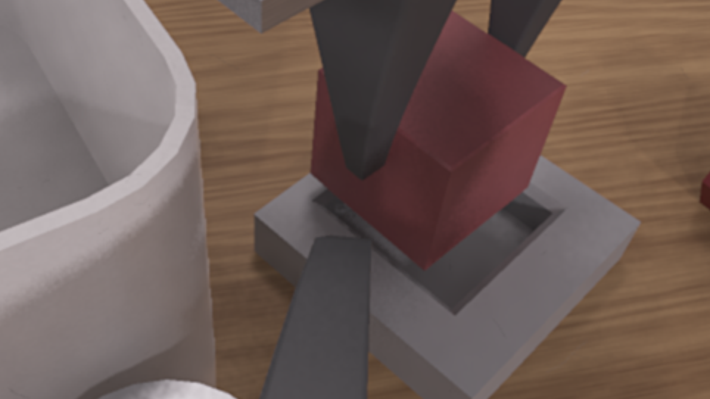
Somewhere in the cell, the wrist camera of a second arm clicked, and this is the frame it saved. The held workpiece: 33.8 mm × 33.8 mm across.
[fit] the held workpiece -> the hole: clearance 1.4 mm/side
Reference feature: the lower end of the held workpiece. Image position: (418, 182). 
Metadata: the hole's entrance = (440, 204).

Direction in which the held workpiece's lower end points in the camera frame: [-0.05, 0.64, 0.77]
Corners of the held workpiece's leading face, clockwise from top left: (313, 175), (414, 107), (524, 188), (423, 269)
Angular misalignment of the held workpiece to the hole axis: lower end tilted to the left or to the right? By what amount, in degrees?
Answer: 0°
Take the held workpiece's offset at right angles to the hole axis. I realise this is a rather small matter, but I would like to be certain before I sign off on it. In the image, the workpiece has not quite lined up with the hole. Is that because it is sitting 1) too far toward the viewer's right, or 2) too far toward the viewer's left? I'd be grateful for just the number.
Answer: 2
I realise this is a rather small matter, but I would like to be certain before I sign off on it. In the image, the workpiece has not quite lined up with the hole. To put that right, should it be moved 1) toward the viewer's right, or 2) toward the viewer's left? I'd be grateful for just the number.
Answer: 1
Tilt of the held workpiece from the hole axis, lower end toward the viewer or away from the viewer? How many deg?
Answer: 0°
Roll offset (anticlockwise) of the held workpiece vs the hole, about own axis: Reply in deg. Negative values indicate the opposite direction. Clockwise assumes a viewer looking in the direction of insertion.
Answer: -2
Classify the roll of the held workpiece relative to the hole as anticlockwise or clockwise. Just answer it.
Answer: Clockwise
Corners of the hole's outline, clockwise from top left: (324, 200), (429, 120), (555, 207), (453, 304)
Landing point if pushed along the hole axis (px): (415, 196)
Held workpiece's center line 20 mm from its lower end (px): (433, 117)
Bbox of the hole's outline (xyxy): [324, 120, 555, 304]
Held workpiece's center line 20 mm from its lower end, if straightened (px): (433, 117)
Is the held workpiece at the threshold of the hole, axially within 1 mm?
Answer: No
